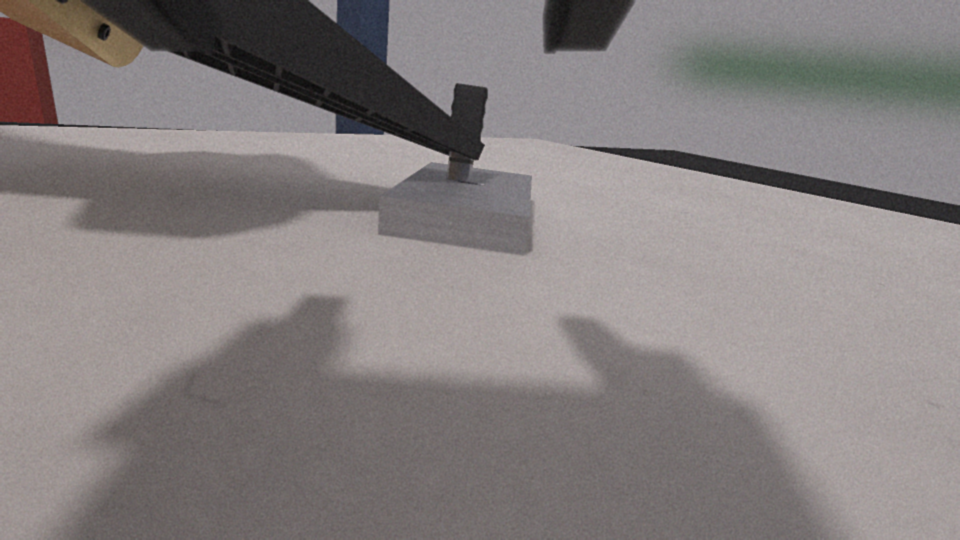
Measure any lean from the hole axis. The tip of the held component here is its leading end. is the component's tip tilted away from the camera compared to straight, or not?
no

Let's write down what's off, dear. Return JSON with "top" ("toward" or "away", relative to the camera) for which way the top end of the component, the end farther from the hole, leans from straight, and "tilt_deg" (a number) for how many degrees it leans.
{"top": "away", "tilt_deg": 14}

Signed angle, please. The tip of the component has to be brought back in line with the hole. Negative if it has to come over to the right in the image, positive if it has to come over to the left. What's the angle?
-3°

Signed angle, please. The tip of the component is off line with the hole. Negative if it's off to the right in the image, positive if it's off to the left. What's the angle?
3°

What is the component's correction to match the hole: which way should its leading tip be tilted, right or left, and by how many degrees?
Right, 3 degrees

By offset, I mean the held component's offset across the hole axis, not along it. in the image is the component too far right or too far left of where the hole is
too far left

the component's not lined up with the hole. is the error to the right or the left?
to the left
